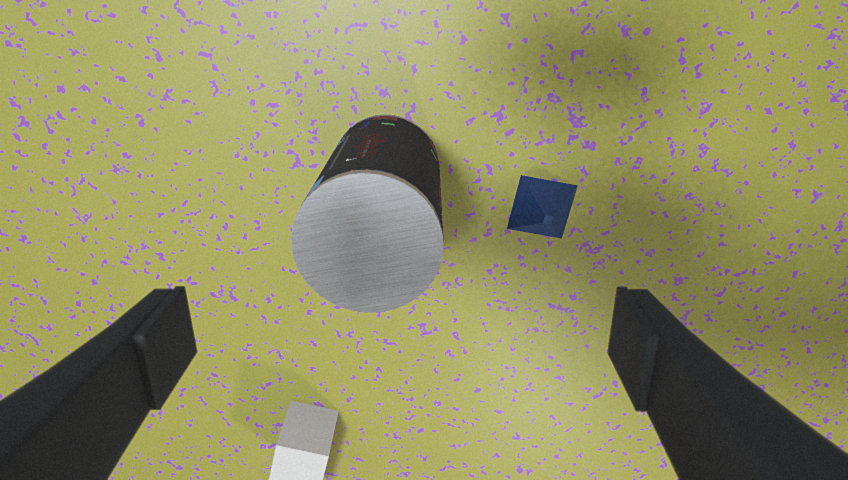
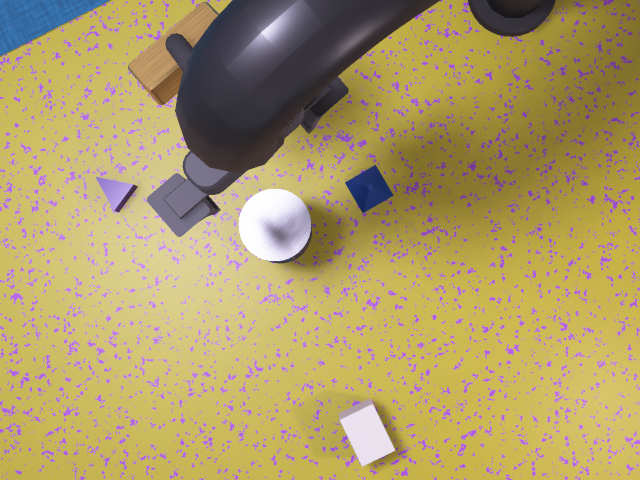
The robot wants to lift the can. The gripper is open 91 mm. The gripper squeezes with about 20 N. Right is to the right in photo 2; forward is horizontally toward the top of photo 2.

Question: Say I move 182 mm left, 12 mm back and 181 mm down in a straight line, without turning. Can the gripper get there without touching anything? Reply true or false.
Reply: true
